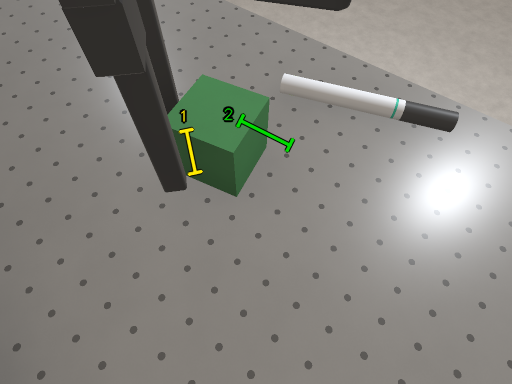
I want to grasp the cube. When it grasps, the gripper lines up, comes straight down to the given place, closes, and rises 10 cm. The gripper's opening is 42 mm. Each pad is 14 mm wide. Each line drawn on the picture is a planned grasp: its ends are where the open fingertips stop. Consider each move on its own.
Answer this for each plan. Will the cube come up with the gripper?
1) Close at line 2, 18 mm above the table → No
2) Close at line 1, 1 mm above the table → No
